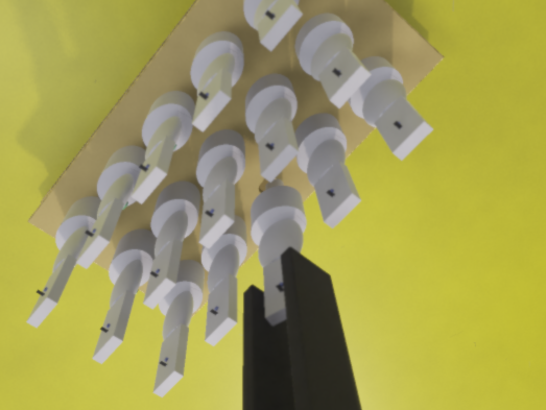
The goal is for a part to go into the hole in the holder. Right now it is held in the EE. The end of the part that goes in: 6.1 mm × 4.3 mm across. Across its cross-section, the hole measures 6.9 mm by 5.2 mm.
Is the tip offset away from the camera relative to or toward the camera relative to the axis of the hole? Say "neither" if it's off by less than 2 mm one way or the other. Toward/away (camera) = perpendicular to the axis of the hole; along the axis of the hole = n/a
neither
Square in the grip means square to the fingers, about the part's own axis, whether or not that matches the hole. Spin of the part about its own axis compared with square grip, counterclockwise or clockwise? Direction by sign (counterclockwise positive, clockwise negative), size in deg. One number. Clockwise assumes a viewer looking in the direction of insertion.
-17
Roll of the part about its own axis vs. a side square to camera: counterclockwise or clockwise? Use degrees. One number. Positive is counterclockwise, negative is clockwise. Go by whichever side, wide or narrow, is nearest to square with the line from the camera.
27
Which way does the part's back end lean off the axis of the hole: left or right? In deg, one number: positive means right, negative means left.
-1
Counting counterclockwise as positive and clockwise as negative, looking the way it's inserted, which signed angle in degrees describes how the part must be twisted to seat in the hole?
17°
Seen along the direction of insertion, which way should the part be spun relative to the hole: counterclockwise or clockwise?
It should be spun counterclockwise.
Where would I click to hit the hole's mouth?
[268, 186]
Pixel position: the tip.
[274, 185]
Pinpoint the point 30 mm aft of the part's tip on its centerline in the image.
[279, 237]
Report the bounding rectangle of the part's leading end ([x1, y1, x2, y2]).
[265, 178, 283, 193]
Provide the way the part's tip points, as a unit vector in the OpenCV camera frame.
[-0.03, -0.42, 0.91]
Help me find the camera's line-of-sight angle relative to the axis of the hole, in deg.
27°
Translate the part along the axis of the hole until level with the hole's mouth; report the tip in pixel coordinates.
[274, 184]
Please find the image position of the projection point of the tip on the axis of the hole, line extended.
[269, 187]
